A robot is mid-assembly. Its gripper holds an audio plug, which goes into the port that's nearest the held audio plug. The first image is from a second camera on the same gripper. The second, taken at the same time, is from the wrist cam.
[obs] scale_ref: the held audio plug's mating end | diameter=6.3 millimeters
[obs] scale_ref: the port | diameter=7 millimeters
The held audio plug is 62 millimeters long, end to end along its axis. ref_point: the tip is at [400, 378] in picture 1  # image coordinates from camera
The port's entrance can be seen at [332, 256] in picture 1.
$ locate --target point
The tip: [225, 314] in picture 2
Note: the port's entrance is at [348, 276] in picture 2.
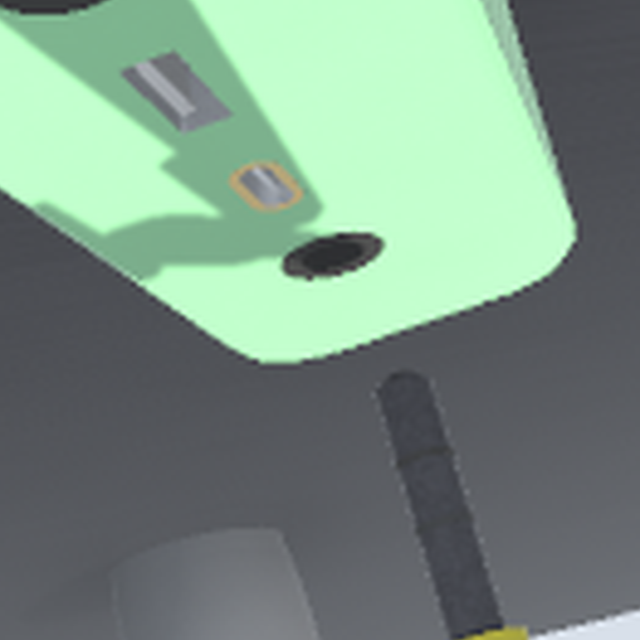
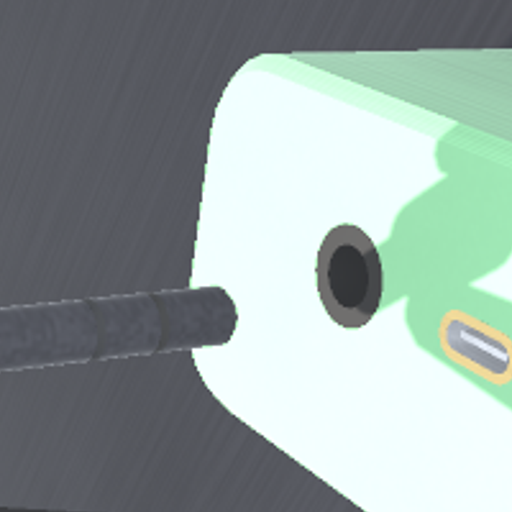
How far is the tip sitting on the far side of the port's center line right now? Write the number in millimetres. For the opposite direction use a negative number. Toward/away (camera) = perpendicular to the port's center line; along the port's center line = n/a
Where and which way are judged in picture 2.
1.4
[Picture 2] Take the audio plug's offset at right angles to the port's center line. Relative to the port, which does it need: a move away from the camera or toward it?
toward
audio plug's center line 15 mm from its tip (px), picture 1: [439, 509]
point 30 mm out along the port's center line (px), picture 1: [410, 518]
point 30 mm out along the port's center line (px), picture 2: [106, 296]
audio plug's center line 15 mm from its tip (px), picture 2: [102, 328]
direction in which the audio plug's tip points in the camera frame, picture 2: [0.91, -0.09, 0.39]
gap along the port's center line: 15.1 mm
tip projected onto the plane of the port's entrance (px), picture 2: [342, 304]
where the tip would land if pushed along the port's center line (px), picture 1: [361, 246]
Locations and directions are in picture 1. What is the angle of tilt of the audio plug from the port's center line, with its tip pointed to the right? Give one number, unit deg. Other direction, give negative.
-0.2
